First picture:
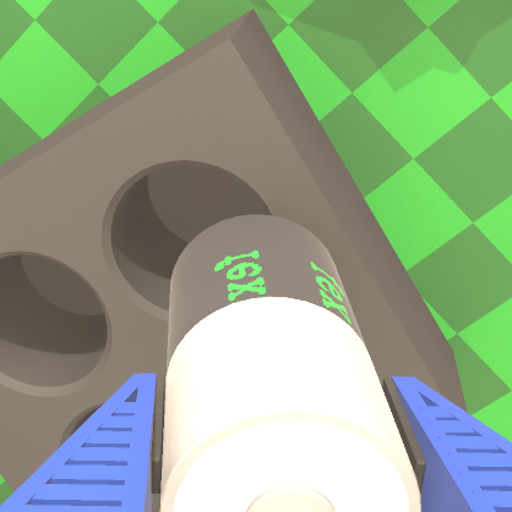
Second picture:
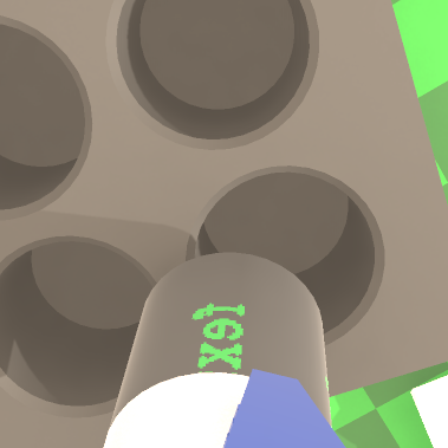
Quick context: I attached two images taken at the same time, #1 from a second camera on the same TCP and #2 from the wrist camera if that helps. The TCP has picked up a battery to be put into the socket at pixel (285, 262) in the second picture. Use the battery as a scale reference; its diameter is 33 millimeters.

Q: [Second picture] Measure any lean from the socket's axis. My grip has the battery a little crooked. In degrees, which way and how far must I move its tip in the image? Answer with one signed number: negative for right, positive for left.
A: 4°
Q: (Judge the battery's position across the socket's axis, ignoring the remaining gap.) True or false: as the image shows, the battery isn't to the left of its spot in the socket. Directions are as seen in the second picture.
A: False
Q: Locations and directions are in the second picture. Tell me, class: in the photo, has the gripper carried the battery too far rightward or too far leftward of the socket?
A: It has carried it too far leftward.
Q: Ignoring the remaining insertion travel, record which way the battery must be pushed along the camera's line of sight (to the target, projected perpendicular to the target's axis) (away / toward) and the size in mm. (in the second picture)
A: Toward, 10.8 mm
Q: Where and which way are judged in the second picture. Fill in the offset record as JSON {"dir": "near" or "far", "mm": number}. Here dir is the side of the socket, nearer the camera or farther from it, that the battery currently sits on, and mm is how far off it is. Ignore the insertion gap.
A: {"dir": "far", "mm": 10.8}
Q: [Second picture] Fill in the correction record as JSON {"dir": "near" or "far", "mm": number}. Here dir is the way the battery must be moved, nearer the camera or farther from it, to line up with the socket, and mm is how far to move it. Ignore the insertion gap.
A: {"dir": "near", "mm": 10.8}
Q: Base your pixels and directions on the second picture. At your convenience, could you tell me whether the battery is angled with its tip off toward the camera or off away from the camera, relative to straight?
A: Toward
